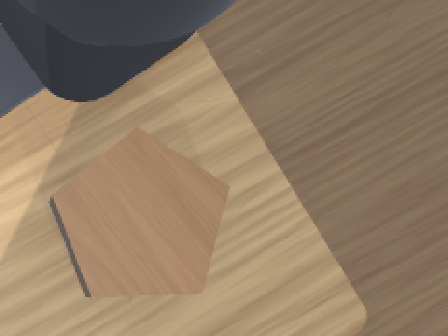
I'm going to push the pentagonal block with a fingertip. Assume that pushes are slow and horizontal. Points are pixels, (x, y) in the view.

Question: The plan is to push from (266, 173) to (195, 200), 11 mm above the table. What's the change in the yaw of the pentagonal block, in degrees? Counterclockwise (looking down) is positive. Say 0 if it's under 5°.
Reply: 0
